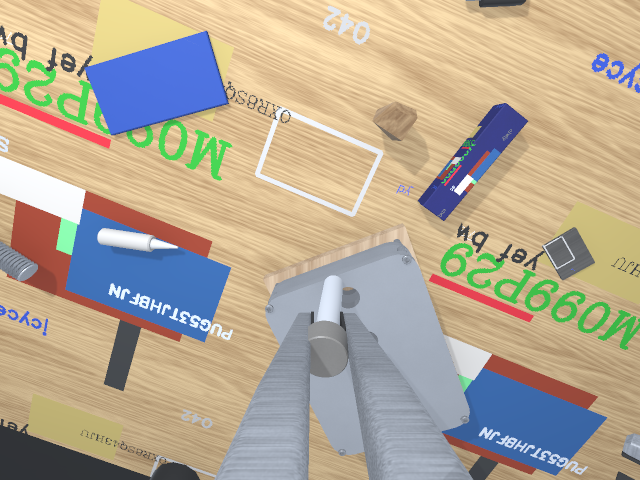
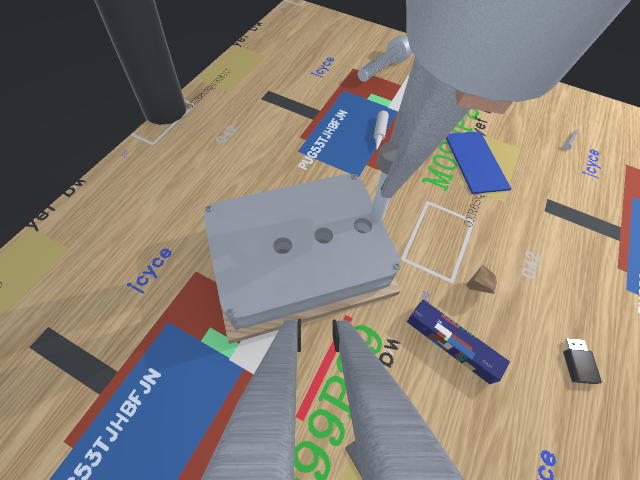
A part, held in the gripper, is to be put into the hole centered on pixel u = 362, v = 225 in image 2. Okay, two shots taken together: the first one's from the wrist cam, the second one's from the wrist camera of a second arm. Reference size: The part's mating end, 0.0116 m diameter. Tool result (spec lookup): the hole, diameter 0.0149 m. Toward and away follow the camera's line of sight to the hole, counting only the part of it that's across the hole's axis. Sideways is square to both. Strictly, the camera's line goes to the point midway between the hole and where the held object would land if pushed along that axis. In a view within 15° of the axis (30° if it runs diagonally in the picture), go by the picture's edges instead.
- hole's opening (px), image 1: (348, 297)
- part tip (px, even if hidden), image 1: (333, 282)
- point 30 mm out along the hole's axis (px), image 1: (349, 323)
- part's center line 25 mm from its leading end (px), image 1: (330, 303)
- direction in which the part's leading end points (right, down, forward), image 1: [0.10, -0.32, 0.94]
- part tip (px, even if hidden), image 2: (376, 216)
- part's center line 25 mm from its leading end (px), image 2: (382, 196)
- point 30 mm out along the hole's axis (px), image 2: (369, 203)
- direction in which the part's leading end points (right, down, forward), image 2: [-0.02, 0.55, 0.84]
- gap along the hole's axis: 1.9 mm
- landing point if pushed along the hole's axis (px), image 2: (376, 217)
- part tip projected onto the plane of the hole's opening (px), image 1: (333, 281)
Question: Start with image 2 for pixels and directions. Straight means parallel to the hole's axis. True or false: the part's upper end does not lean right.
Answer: true
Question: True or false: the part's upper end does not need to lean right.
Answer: false
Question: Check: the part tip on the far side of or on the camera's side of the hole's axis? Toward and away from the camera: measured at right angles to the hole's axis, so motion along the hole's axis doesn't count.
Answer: far side
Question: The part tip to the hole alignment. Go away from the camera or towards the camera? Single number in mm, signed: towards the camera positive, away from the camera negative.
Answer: 11.7
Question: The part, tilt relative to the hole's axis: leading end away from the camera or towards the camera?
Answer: towards
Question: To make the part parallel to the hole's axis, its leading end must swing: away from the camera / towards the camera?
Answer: away
